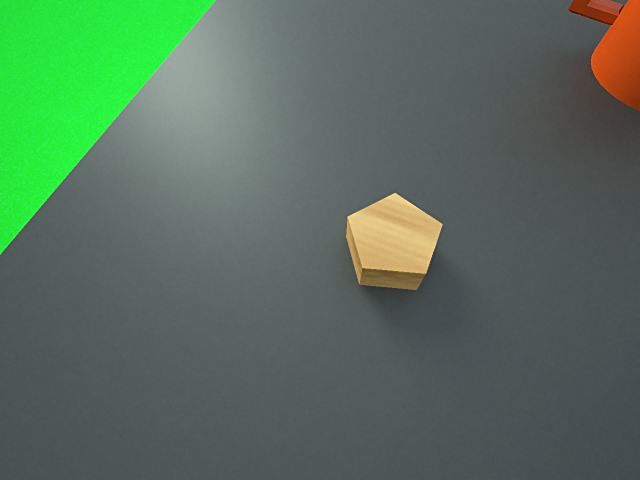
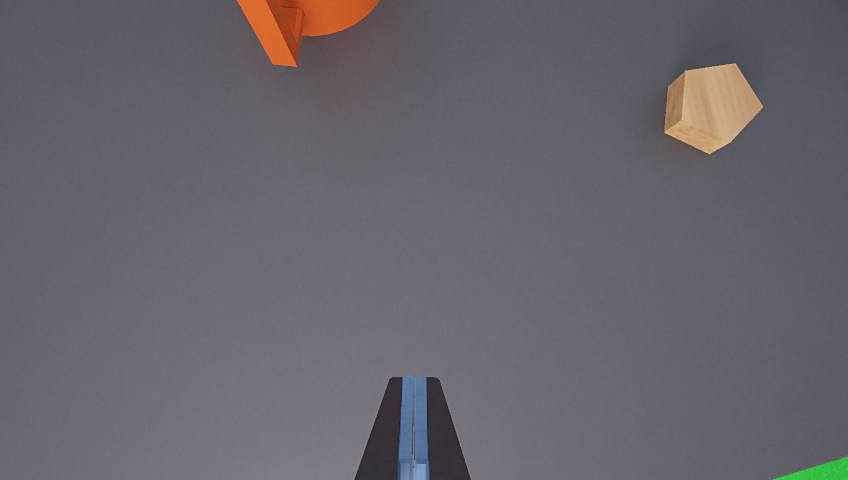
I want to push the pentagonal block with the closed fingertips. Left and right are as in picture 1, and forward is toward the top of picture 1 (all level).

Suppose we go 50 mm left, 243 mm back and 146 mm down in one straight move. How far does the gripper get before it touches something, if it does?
All the way
